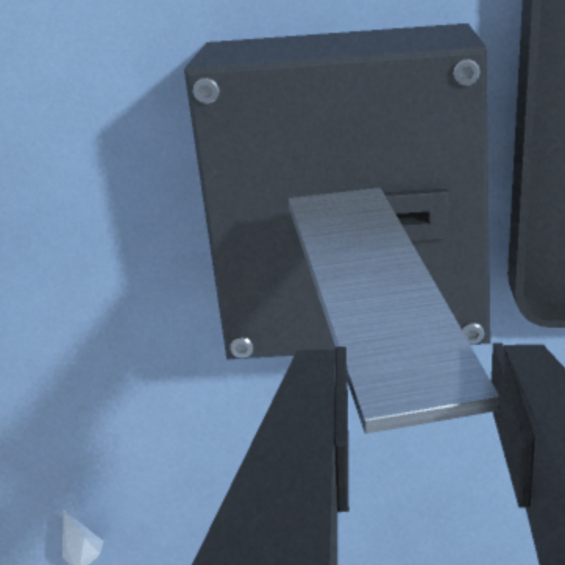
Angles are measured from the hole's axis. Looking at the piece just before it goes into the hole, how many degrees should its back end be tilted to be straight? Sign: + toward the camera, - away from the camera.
+6°
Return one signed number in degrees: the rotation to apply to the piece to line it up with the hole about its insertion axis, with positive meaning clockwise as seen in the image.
-3
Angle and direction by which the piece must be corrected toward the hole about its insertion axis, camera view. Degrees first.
3° counterclockwise
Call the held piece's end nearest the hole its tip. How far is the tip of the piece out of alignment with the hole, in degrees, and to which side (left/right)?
13 degrees, left
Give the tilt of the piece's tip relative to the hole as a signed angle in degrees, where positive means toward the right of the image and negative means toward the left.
-13°
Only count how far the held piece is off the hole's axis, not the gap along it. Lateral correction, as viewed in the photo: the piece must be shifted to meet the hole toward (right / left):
Right
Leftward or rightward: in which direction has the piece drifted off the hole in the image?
Leftward
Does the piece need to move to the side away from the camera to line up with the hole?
Yes
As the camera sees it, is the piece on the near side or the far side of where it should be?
the near side
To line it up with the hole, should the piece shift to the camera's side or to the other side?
the other side
